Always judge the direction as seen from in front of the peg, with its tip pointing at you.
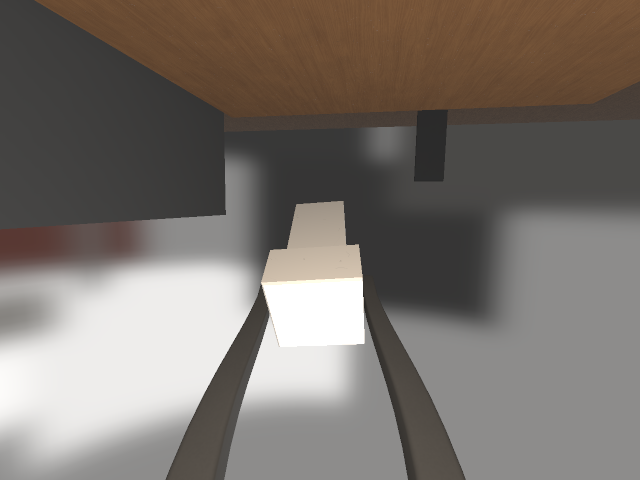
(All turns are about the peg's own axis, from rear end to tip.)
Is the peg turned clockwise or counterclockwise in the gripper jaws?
clockwise
